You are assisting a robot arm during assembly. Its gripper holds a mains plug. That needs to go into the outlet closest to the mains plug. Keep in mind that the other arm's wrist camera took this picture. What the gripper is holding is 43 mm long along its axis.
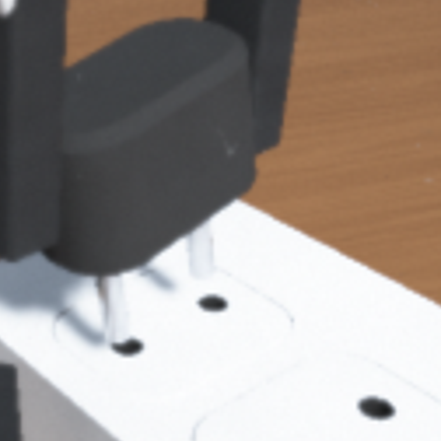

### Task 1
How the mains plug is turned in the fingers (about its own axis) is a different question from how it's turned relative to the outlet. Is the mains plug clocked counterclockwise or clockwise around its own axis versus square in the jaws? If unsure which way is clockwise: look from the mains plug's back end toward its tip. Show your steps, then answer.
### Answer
Across its tip, its midline runs from (108, 342) to (211, 267)
Square in the fingers, that would run from (112, 344) to (208, 265)
So it's rolled about 4° clockwise
=> clockwise

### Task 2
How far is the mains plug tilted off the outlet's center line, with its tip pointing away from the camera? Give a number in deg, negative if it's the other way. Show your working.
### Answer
Tip at (161, 304)
30 mm back along its center line: (139, 148)
If it were straight, that would be at (164, 136)
The difference has a component of 9.8 px closer to the camera
At about 3.15 px/mm, that's 9.8 / 3.15 = 3.1 mm
Its back end leans asin(3.1 / 30) = 6° that way, so its tip points farther from the camera
=> 6

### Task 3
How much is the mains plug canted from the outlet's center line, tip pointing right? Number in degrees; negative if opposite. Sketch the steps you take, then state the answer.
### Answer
Tip at (161, 304)
30 mm back along its center line: (139, 148)
If it were straight, that would be at (164, 136)
The difference has a component of 25.2 px left
At about 6.97 px/mm, that's 25.2 / 6.97 = 3.6 mm
Its back end leans asin(3.6 / 30) = 7° that way, so its tip points right
=> 7

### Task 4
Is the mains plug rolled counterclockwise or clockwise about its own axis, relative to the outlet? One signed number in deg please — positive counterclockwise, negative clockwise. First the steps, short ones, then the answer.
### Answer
Across its tip, its midline runs from (108, 342) to (211, 267)
Matched to the outlet, that would run from (106, 340) to (214, 269)
So it's rolled about 3° counterclockwise
=> 3

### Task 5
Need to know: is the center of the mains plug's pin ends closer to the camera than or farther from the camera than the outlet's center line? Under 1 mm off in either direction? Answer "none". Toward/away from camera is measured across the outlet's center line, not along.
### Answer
closer

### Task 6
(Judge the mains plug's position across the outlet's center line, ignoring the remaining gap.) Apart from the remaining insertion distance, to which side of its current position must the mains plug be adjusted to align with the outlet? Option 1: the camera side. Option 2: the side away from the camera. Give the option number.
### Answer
2
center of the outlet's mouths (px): (171, 324)
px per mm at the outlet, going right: 6.1
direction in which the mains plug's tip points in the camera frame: [0.20, 0.80, 0.57]
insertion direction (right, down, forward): [0.07, 0.86, 0.51]

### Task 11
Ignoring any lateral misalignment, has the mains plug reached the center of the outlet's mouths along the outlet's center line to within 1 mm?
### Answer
no
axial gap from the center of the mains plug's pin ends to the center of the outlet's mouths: 7.5 mm
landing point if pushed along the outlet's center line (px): (160, 341)
